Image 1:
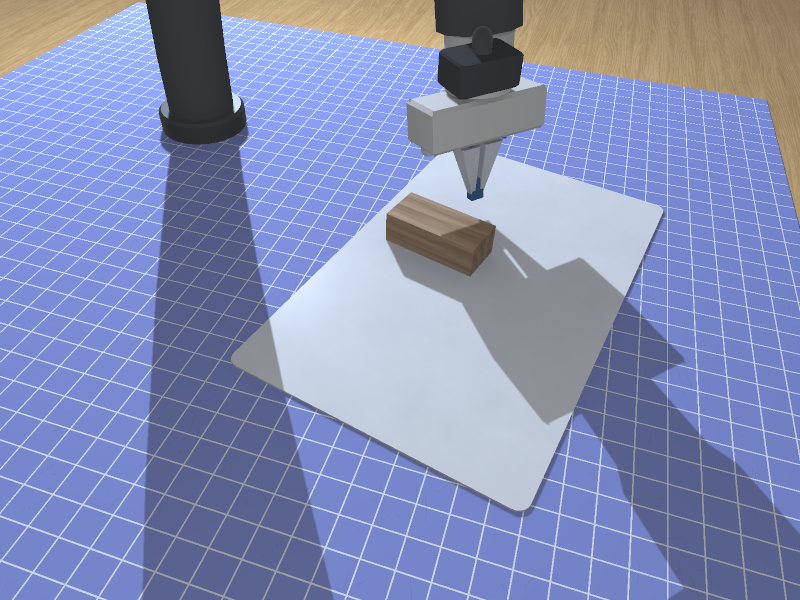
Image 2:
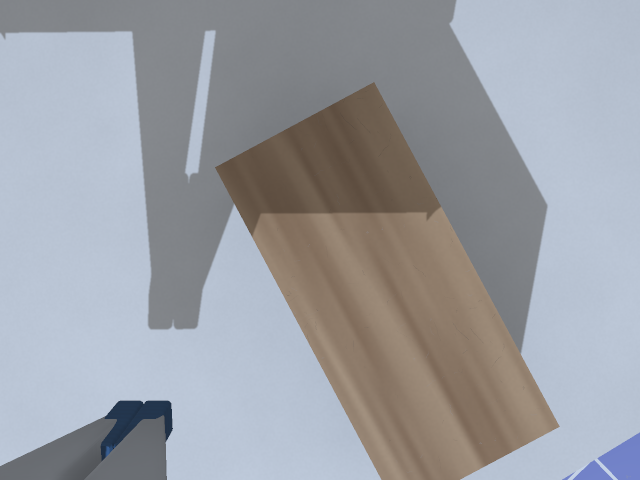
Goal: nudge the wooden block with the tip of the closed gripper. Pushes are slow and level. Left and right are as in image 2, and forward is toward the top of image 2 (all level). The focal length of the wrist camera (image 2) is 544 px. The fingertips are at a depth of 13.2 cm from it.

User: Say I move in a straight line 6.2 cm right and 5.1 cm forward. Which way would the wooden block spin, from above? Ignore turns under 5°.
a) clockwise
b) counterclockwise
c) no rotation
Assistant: a
